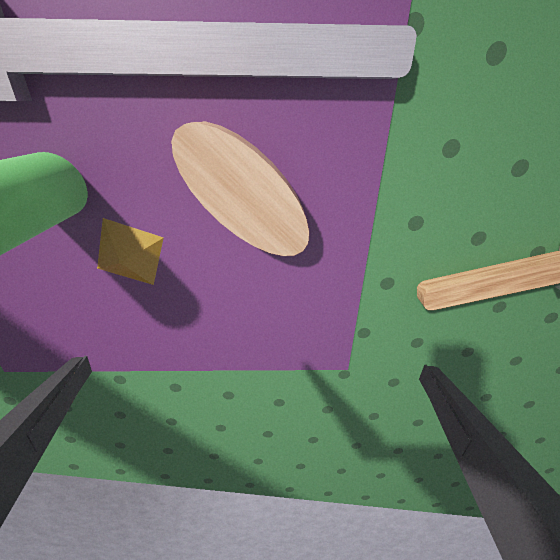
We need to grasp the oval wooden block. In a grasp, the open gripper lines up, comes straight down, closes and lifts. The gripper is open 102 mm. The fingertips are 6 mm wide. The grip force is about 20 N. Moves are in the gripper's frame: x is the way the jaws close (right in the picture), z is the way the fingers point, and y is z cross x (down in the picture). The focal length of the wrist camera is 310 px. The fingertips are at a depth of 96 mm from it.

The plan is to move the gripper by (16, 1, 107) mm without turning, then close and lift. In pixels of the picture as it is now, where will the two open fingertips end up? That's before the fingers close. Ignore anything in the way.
(207, 237) and (373, 245)

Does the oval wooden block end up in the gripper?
No

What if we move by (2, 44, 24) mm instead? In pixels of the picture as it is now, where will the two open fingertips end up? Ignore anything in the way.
(146, 399) and (375, 403)

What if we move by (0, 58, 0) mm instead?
(125, 473) and (381, 475)

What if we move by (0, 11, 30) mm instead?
(134, 328) and (383, 336)

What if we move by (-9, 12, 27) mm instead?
(108, 335) and (363, 343)

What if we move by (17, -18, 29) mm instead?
(168, 267) and (445, 278)

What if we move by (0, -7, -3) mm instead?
(79, 351) and (431, 360)

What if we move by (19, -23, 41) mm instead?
(181, 243) and (440, 255)
